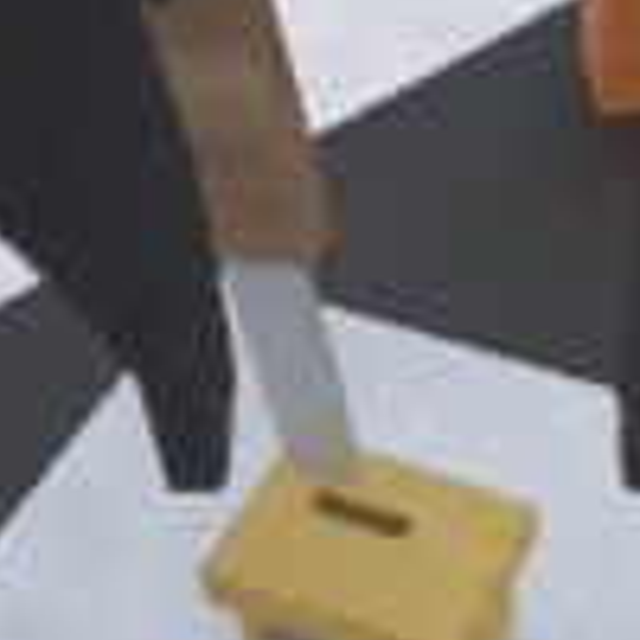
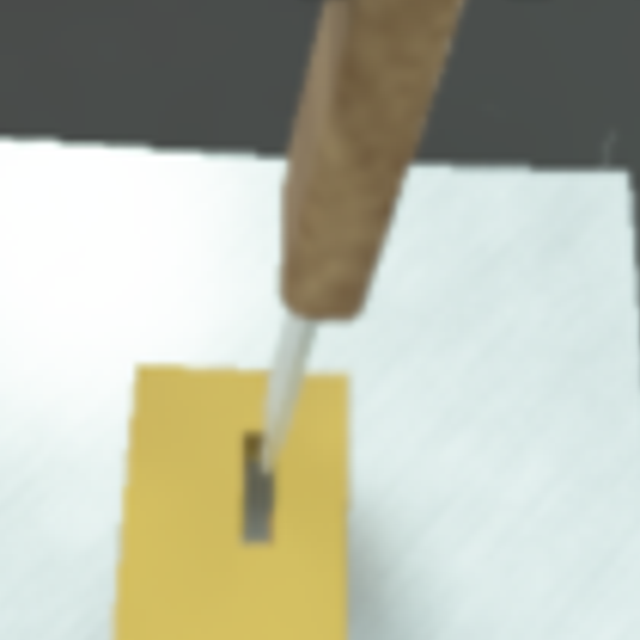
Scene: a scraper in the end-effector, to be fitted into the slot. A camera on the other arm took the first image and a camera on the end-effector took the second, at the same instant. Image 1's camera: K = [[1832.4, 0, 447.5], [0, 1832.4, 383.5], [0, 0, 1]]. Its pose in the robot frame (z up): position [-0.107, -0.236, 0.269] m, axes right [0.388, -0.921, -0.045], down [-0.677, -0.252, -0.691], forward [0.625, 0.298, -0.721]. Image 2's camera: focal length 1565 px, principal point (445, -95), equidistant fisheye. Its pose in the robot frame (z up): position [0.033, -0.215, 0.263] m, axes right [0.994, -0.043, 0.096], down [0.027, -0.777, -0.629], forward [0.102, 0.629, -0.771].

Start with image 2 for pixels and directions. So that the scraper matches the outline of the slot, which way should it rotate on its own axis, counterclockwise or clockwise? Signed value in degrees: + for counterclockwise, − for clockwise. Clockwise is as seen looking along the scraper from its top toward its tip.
0

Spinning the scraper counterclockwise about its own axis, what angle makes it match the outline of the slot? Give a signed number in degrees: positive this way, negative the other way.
0

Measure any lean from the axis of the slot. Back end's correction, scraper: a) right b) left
b

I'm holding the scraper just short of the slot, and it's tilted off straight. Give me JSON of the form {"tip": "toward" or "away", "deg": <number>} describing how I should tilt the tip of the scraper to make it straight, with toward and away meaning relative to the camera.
{"tip": "away", "deg": 14}

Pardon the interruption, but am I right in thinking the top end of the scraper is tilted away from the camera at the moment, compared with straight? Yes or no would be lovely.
Yes

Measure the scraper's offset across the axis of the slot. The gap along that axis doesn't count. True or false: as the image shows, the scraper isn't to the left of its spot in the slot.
True

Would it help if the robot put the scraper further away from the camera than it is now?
No

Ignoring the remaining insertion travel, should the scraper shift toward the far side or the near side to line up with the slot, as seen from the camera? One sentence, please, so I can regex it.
It should shift toward the near side.
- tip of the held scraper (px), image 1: (329, 481)
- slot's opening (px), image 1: (360, 514)
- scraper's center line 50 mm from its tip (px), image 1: (229, 149)
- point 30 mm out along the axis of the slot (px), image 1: (341, 358)
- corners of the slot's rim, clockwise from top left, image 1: (320, 488), (414, 519), (401, 540), (307, 508)
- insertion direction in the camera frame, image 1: [0.04, 0.69, 0.72]
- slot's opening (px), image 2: (258, 487)
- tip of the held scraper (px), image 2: (267, 440)
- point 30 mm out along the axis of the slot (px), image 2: (255, 399)
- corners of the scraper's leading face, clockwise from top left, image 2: (264, 408), (271, 409), (269, 473), (262, 472)
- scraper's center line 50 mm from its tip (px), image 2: (346, 156)
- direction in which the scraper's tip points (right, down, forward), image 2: [-0.23, 0.79, 0.57]
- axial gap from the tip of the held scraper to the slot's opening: 4 mm
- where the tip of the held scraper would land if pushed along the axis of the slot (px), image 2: (267, 450)
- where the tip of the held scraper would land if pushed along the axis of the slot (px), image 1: (332, 498)

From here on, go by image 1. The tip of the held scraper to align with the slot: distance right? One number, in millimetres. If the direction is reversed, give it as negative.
+4

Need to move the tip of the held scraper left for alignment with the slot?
no
